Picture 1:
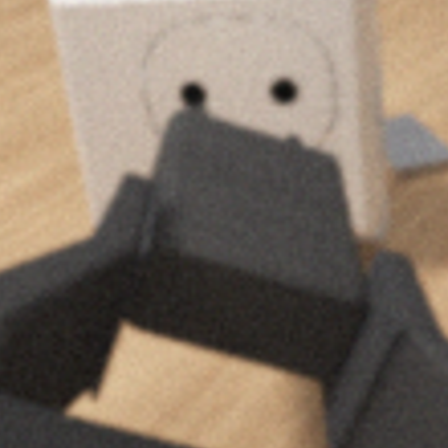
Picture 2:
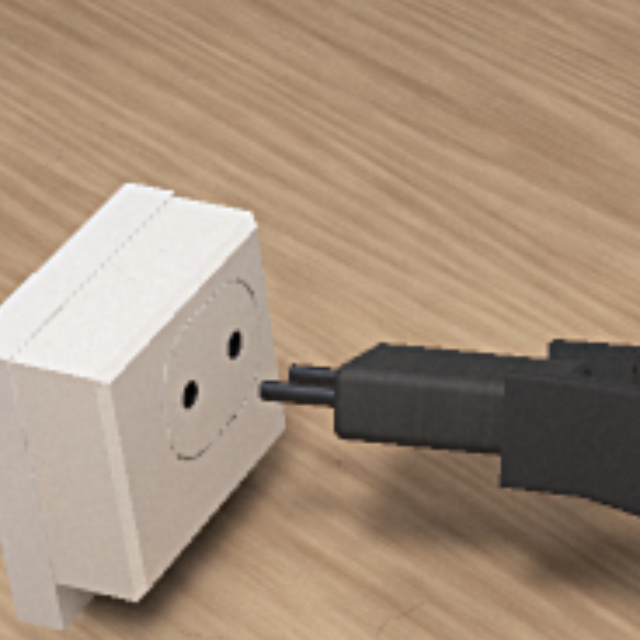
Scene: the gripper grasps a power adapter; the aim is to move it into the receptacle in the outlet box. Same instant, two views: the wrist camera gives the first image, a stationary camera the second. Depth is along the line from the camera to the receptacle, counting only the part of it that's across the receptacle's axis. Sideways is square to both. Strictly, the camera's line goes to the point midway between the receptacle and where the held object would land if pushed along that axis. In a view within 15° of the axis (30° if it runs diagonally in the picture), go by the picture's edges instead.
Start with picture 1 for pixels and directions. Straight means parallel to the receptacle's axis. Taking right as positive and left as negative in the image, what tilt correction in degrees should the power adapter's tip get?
9°
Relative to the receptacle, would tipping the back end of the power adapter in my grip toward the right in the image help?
No
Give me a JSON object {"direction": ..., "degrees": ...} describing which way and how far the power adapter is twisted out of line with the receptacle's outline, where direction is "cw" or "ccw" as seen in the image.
{"direction": "cw", "degrees": 25}
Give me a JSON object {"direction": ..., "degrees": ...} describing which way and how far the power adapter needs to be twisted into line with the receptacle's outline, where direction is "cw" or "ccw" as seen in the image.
{"direction": "ccw", "degrees": 25}
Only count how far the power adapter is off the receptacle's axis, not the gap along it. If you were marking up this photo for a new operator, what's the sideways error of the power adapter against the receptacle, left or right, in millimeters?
Right, 4 mm
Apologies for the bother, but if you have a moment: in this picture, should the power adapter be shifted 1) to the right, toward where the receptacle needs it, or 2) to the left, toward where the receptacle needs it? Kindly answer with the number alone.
2
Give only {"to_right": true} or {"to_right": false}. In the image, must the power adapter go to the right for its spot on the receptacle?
{"to_right": false}
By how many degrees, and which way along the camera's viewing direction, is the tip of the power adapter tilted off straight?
5° away from the camera
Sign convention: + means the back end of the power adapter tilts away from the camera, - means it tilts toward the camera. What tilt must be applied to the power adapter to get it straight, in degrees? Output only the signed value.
+5
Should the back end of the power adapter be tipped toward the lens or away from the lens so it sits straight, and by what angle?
Away from the lens, 5°
